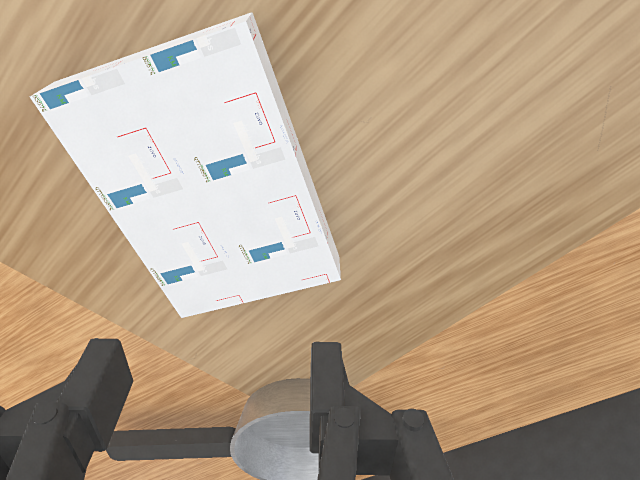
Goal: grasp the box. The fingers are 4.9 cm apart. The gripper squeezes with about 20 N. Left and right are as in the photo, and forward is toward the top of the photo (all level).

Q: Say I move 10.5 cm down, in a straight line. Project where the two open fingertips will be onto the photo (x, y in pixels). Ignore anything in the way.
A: (205, 178) and (312, 181)

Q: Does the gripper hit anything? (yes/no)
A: no

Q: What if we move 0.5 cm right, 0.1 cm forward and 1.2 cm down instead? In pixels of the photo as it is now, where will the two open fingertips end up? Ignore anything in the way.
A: (158, 323) and (328, 326)

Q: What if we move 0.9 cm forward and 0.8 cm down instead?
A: (129, 315) and (310, 318)

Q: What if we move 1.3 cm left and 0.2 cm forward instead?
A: (76, 356) and (261, 359)
